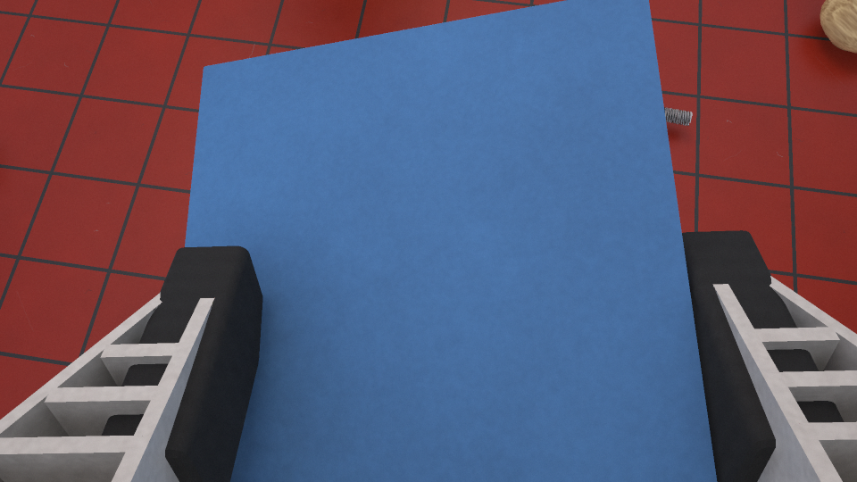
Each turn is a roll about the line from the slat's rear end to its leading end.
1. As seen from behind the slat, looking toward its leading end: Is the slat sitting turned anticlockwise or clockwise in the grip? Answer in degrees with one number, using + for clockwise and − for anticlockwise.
-12
